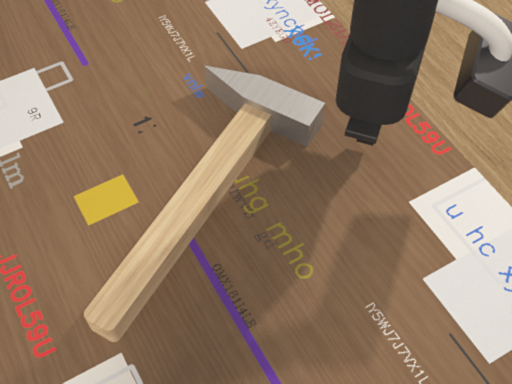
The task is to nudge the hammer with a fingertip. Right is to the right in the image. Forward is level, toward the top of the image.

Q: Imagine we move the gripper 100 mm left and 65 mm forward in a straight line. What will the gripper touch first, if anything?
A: The hammer
